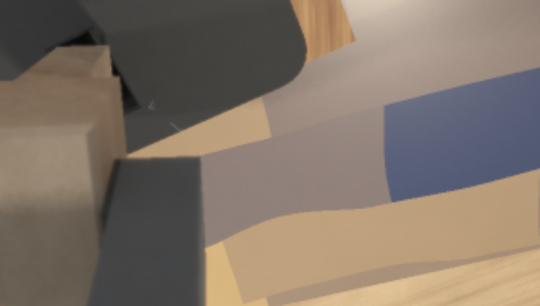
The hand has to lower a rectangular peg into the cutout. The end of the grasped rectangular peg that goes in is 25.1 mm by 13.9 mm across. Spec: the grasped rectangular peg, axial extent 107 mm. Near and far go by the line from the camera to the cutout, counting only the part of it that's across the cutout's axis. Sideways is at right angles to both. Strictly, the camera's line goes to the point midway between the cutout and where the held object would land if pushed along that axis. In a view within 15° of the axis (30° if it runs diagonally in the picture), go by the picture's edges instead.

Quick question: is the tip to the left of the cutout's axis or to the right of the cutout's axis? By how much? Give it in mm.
left, 0.2 mm

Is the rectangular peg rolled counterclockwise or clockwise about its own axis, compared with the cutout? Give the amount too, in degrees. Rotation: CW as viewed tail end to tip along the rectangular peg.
clockwise, 24°

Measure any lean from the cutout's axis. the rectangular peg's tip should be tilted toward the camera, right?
yes

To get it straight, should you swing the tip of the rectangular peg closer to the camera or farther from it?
closer
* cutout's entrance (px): (94, 79)
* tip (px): (88, 91)
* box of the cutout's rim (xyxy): [48, 29, 137, 124]
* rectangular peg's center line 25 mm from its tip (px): (73, 112)
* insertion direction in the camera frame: [-0.05, -0.53, 0.85]
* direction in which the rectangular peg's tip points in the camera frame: [-0.09, -0.37, 0.92]
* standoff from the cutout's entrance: 10.0 mm
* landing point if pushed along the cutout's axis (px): (94, 78)
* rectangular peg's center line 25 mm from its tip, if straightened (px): (72, 130)
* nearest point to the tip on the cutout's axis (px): (88, 92)
